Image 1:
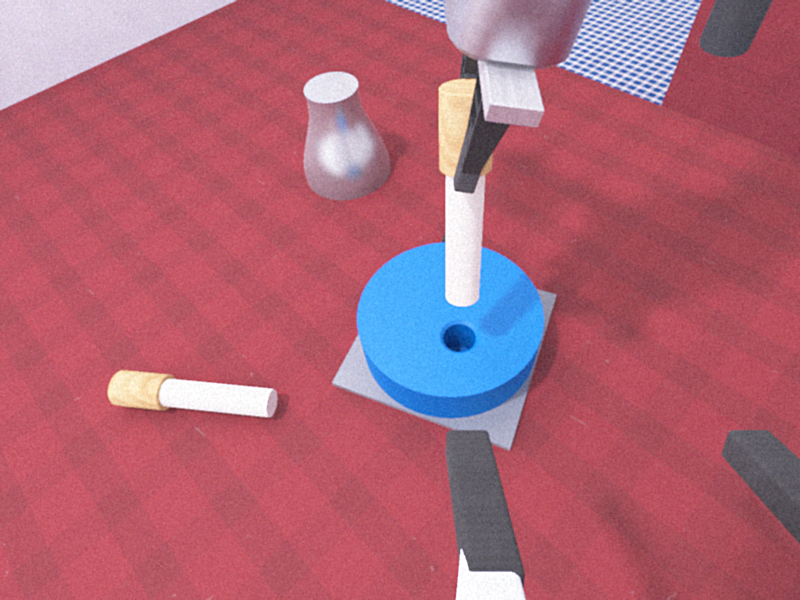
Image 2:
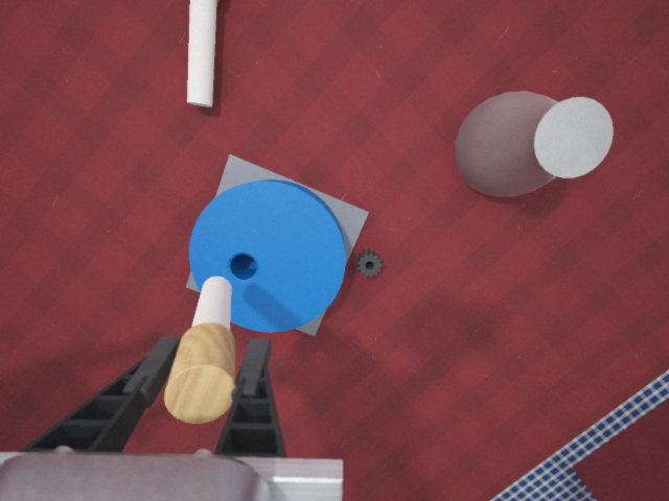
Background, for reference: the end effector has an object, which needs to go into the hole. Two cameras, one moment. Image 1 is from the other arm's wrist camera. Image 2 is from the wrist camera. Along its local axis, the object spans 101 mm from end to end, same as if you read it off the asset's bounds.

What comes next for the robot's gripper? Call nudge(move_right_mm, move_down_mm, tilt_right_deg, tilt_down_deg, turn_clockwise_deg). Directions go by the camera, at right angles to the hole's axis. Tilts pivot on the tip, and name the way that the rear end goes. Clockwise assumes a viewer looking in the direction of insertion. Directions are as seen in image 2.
nudge(3.4, -0.4, -16, -1, 0)
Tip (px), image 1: (462, 295)
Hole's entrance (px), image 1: (459, 336)
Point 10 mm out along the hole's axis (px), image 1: (459, 327)
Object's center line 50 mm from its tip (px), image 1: (464, 207)
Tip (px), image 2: (217, 289)
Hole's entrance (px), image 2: (242, 267)
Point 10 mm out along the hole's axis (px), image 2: (238, 271)
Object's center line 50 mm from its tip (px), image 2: (211, 326)
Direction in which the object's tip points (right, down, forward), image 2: [-0.26, -0.24, 0.94]
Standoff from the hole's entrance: 45.0 mm
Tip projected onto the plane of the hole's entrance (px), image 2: (238, 268)
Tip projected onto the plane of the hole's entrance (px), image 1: (460, 341)

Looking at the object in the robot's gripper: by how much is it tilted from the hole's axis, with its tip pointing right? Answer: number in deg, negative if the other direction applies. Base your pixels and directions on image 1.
1
